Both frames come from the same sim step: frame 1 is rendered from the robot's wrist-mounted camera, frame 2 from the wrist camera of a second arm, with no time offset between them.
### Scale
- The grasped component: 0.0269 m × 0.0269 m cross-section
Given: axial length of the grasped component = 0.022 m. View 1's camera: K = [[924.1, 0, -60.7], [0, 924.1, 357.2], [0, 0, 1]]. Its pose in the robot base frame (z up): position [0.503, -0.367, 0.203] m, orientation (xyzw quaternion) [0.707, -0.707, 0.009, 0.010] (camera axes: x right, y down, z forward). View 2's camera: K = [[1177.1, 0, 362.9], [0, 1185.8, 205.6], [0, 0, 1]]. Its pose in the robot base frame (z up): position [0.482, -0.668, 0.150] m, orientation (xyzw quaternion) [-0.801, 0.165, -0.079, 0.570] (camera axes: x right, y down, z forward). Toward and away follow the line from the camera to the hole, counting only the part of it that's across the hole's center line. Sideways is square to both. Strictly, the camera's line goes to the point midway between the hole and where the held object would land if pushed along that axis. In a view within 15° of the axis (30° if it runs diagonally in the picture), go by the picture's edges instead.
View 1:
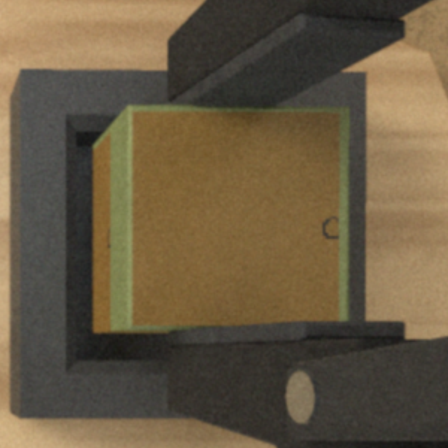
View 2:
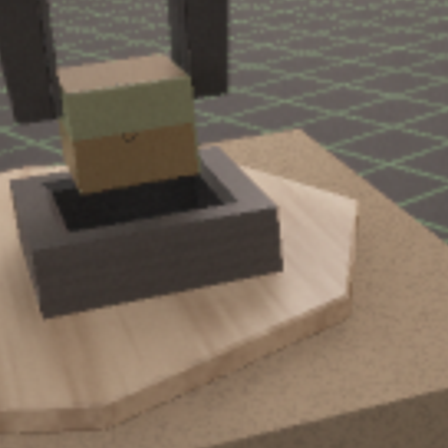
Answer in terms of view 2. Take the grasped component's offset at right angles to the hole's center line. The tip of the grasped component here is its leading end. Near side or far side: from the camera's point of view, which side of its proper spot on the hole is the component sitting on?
Far side
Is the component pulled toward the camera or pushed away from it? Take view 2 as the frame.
pushed
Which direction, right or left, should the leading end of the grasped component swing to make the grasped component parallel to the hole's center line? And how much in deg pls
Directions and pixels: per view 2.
0 degrees
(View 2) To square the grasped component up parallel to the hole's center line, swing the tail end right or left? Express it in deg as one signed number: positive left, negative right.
0
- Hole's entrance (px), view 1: [194, 244]
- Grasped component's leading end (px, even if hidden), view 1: [185, 239]
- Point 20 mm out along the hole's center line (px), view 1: [241, 225]
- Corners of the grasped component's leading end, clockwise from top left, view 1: [95, 148], [275, 149], [274, 329], [95, 329]
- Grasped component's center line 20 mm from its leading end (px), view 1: [233, 219]
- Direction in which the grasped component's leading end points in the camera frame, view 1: [-0.03, -0.01, 1.00]
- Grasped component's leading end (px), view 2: [131, 168]
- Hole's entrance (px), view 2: [135, 192]
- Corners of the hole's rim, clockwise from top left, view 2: [49, 183], [192, 160], [228, 201], [69, 229]
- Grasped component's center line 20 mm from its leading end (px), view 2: [119, 82]
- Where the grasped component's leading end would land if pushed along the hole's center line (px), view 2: [134, 188]
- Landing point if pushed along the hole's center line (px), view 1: [175, 243]
